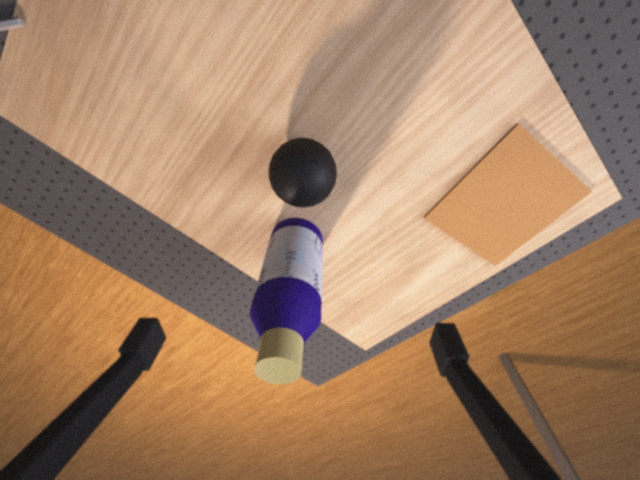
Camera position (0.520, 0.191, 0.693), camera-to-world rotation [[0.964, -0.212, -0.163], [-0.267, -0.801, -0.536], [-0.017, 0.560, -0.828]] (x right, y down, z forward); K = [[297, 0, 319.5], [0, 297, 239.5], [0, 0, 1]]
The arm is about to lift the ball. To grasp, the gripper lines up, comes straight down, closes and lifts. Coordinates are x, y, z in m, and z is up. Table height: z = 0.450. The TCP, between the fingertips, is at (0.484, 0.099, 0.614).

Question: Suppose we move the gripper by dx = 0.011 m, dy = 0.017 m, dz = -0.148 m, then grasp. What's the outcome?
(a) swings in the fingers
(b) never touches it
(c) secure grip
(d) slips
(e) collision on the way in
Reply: c

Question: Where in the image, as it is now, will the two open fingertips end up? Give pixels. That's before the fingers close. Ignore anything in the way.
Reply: (248, 159) and (388, 161)

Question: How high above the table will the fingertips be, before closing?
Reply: 0.016 m
